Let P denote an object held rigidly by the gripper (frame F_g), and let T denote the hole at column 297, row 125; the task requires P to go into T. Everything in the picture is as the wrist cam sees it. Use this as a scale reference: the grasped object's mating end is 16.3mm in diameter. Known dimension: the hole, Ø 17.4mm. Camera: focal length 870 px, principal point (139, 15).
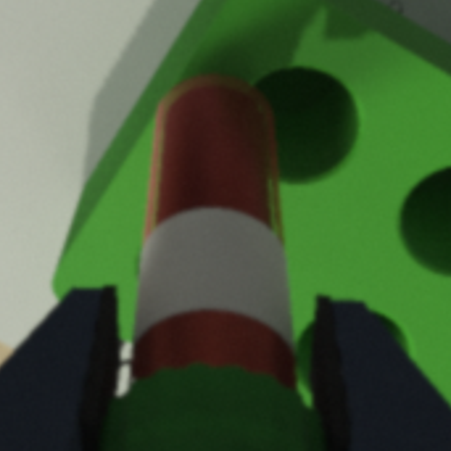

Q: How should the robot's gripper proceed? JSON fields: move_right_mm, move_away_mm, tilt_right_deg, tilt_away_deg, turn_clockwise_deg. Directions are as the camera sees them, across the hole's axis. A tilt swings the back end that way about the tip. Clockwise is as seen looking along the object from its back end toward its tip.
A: {"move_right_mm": 11.6, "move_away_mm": 2.6, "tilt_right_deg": 1, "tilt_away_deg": -12, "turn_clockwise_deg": 0}
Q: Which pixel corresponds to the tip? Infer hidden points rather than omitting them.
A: (214, 119)
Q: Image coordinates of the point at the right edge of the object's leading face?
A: (266, 115)
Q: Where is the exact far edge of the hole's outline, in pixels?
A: (301, 180)
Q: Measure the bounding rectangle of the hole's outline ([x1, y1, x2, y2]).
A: [236, 68, 360, 180]
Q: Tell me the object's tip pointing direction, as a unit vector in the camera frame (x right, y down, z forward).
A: [0.08, -0.48, 0.87]
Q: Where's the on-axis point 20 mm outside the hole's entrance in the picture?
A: (311, 191)
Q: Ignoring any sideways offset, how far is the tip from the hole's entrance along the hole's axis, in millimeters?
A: 1.7 mm
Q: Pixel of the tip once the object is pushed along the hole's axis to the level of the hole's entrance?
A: (214, 114)
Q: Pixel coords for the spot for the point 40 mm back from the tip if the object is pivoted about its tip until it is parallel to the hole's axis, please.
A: (209, 281)
